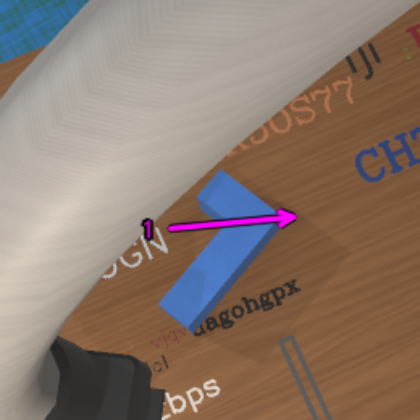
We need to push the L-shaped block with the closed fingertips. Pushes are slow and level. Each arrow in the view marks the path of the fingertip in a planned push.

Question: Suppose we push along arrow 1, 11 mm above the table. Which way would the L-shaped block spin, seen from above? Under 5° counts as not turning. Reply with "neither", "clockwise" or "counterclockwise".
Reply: clockwise
